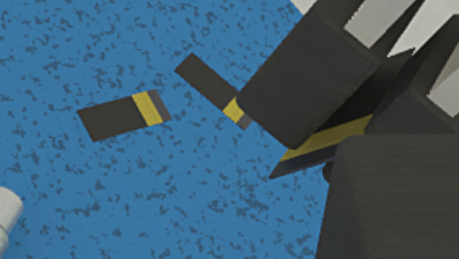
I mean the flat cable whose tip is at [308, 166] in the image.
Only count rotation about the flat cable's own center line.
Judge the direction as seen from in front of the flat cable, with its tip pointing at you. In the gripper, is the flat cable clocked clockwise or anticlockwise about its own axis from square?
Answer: Clockwise
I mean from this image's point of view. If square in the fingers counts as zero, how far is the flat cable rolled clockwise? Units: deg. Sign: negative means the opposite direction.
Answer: +24
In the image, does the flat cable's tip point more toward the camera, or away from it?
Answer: Toward
